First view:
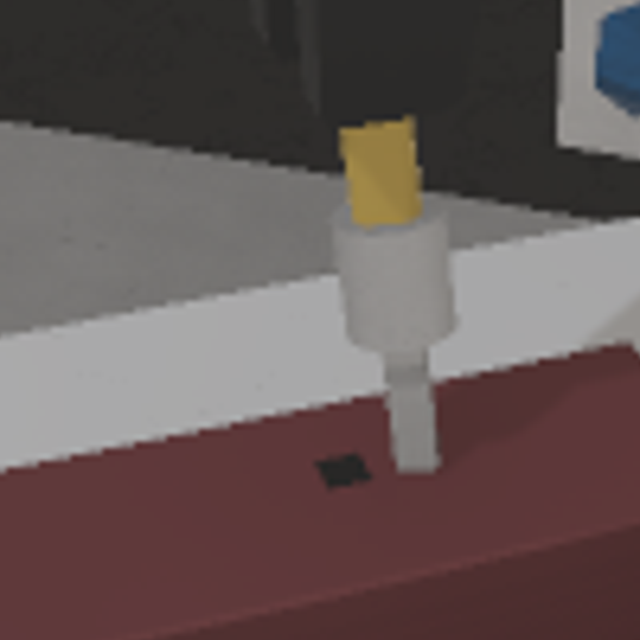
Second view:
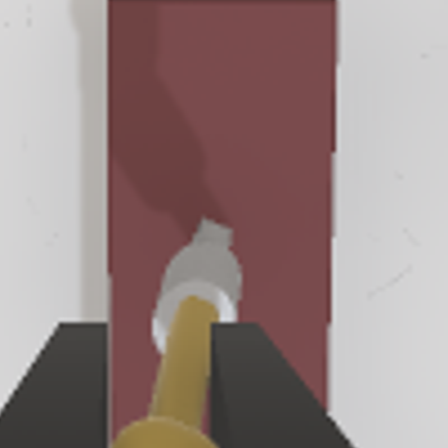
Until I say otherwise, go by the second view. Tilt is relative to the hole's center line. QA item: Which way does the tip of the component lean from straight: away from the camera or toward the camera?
The tip leans 4° toward the camera.
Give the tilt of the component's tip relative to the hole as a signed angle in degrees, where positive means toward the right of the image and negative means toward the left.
+7°
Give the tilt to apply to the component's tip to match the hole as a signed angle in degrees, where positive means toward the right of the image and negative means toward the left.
-7°
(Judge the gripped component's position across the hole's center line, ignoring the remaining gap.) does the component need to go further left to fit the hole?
yes
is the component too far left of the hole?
no
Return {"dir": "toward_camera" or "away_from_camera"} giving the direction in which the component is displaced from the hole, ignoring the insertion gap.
{"dir": "toward_camera"}
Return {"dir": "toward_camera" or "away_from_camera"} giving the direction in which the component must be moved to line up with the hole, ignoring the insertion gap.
{"dir": "away_from_camera"}
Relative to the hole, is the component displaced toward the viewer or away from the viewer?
Toward the viewer
